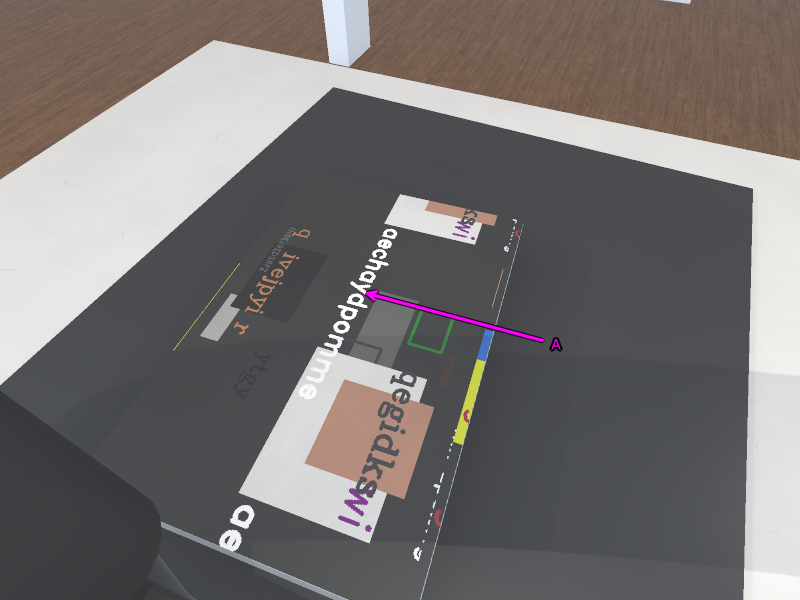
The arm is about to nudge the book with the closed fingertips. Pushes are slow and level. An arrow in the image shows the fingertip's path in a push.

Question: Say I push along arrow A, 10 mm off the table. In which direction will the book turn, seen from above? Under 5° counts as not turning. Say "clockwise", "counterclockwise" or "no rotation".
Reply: counterclockwise
